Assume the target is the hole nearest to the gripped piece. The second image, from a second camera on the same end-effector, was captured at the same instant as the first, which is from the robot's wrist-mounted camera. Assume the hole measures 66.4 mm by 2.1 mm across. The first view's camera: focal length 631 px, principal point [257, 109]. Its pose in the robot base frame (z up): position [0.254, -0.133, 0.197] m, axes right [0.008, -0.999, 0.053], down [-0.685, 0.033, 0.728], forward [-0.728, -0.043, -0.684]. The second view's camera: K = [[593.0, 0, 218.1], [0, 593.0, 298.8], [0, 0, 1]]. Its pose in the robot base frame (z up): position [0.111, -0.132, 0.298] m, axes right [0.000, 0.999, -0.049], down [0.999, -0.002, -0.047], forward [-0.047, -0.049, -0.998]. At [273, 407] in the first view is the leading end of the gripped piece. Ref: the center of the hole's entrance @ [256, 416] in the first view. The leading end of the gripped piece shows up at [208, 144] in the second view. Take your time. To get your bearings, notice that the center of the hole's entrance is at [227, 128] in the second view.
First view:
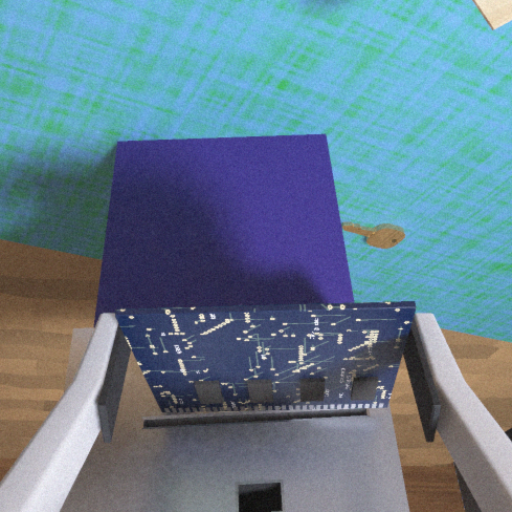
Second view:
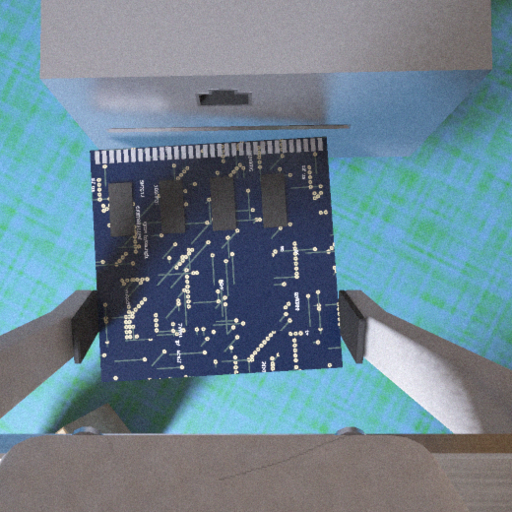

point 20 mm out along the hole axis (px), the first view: [256, 392]
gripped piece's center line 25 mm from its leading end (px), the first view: [270, 375]
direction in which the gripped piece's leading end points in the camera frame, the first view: [0.05, 0.68, 0.73]
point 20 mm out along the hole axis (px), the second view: [227, 199]
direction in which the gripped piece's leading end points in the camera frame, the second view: [-0.06, -1.00, 0.05]
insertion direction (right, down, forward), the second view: [0.00, -1.00, 0.05]
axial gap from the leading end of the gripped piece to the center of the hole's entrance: 4.0 mm
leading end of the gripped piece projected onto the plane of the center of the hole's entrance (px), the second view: [208, 130]
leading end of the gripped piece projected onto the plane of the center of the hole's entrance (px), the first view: [273, 412]

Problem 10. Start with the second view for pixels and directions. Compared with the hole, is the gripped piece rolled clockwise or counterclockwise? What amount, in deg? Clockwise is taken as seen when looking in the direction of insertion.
3° clockwise

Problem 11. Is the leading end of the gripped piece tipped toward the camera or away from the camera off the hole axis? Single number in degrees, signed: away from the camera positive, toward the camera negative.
0

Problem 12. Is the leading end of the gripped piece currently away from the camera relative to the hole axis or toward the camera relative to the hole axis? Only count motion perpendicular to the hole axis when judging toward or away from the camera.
away

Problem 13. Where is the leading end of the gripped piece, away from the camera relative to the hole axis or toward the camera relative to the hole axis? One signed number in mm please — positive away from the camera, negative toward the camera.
1.3

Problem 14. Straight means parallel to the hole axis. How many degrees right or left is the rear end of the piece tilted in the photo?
3° right.

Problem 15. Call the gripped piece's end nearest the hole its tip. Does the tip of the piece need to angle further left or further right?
Further right

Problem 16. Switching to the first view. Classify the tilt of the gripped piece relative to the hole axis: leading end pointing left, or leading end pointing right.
right

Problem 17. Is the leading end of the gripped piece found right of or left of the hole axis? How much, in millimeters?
5.1 mm right

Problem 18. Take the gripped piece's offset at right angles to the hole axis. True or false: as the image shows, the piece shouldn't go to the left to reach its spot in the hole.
False
